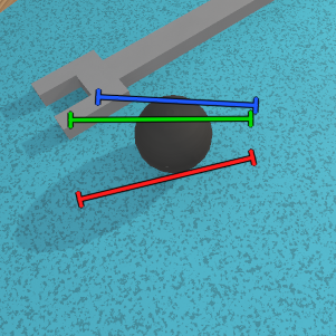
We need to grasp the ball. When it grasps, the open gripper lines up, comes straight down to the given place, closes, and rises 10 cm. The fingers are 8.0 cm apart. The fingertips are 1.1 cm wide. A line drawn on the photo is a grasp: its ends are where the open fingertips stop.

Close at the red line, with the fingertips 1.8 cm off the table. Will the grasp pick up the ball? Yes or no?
No
